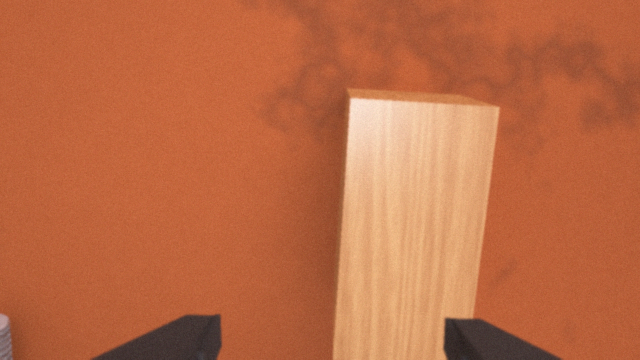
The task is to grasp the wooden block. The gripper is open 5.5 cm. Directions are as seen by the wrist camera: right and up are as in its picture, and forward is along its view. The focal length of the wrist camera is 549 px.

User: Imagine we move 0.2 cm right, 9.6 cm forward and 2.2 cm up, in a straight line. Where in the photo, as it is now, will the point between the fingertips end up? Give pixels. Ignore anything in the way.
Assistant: (332, 217)

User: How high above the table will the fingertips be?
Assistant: 1.3 cm

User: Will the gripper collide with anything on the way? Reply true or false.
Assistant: true
